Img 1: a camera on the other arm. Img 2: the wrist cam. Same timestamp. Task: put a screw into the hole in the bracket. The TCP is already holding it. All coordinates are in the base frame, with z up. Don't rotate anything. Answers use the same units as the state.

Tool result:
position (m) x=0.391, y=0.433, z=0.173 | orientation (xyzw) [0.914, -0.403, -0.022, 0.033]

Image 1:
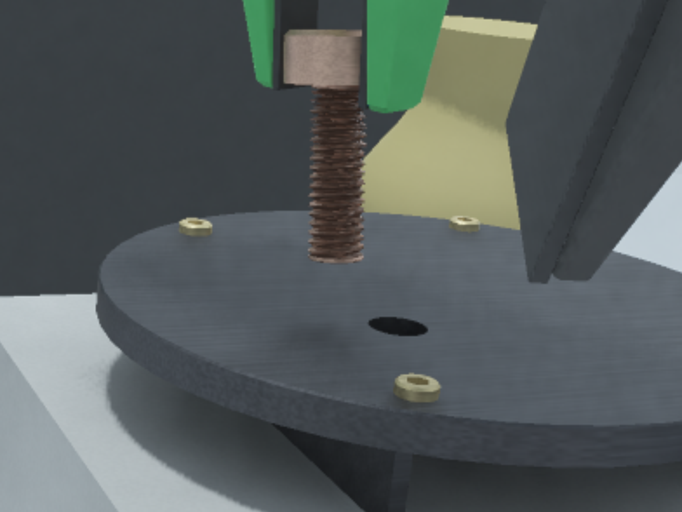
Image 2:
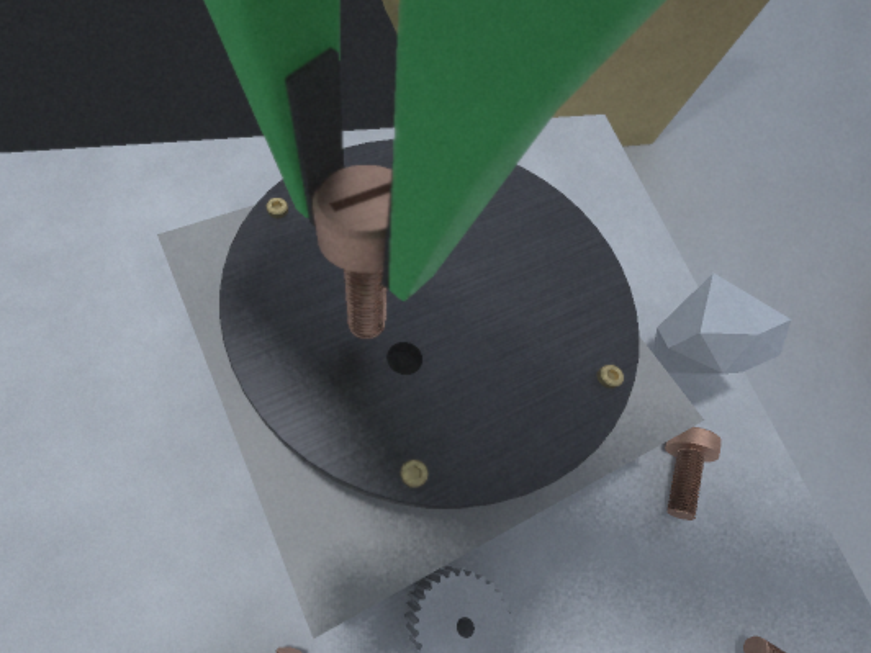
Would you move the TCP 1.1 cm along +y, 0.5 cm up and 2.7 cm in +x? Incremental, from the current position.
x=0.027, y=0.011, z=0.005
